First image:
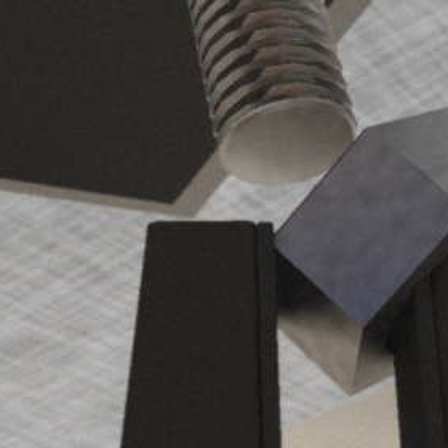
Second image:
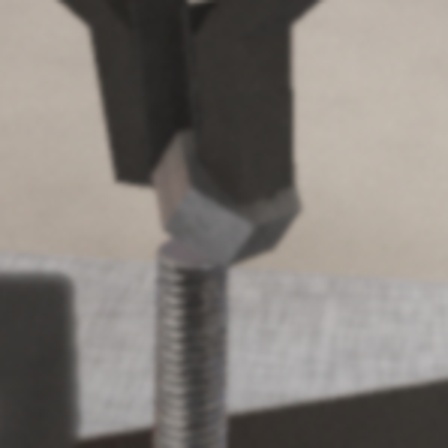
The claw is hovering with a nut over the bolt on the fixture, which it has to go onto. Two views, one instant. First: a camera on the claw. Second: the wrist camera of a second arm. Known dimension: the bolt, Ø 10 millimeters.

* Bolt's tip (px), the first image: (288, 148)
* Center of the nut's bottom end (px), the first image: (352, 211)
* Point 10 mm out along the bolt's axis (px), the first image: (317, 272)
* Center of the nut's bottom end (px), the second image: (212, 215)
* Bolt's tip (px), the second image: (193, 249)
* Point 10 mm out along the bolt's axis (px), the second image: (194, 177)
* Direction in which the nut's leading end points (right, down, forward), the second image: [-0.46, 0.72, 0.52]
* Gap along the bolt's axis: 6 mm
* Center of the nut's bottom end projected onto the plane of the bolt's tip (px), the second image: (211, 256)
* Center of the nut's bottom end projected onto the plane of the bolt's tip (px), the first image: (335, 141)
